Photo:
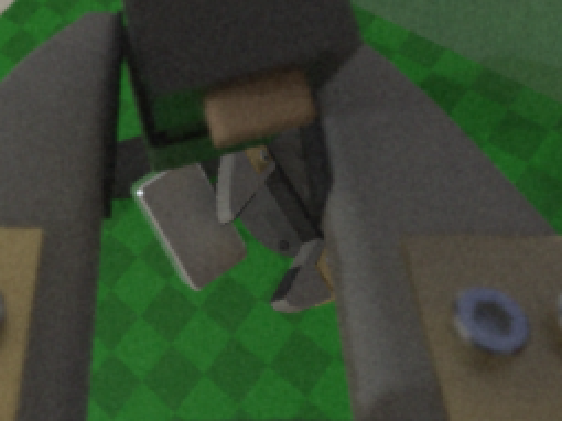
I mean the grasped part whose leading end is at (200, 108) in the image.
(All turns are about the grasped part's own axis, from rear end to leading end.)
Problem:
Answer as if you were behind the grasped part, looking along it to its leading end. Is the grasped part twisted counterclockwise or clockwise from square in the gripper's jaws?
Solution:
counterclockwise
